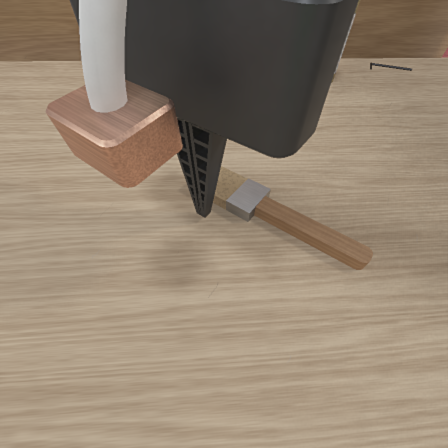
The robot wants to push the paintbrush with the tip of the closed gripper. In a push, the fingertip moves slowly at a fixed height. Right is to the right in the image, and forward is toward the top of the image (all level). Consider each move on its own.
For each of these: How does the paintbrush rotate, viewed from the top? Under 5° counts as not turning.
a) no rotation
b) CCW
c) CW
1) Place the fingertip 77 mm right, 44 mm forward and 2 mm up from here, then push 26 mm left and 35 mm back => b
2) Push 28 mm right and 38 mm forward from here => c
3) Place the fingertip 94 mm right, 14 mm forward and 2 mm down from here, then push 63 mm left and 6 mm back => a
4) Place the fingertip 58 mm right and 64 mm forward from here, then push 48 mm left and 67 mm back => b
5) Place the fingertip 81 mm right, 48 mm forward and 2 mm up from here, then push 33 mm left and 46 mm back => b
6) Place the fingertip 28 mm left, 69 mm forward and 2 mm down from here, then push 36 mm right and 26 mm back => a
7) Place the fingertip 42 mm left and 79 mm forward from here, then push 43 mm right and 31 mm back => a
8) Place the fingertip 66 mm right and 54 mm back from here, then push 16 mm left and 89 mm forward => a
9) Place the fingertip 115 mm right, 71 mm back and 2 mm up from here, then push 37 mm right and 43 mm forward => b
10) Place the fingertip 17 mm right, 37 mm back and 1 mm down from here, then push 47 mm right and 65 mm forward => c
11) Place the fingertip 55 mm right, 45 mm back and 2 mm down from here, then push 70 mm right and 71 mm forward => b
